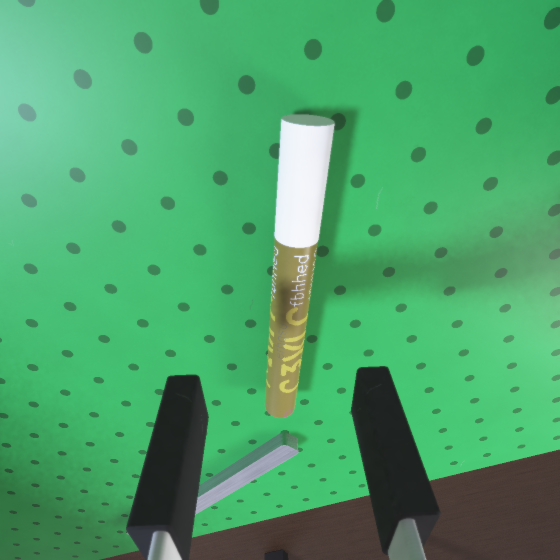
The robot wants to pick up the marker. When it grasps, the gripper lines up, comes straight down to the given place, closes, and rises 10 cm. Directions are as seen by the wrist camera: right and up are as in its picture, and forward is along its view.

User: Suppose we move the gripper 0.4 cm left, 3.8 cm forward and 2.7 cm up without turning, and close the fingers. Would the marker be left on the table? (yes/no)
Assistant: no

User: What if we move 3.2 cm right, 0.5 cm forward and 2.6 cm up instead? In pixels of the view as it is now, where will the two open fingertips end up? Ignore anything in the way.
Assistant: [306, 311] and [448, 305]

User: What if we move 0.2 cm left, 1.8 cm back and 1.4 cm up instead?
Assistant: [182, 366] and [360, 358]

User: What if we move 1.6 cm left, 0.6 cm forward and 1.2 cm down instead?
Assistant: [159, 428] and [300, 421]

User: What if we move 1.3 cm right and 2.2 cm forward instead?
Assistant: [251, 377] and [375, 372]

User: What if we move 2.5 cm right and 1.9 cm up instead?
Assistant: [284, 335] and [432, 329]

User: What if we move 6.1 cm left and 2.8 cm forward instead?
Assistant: [62, 372] and [181, 367]

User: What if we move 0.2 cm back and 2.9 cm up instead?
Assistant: [203, 303] and [354, 297]
